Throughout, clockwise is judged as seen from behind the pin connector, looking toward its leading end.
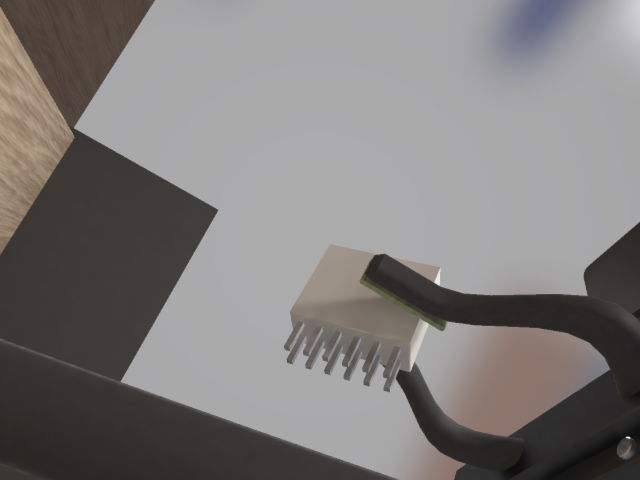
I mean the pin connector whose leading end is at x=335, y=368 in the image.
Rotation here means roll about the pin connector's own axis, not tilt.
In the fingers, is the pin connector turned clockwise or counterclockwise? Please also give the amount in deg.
clockwise, 26.7°
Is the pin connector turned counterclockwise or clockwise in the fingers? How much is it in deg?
clockwise, 26.7°
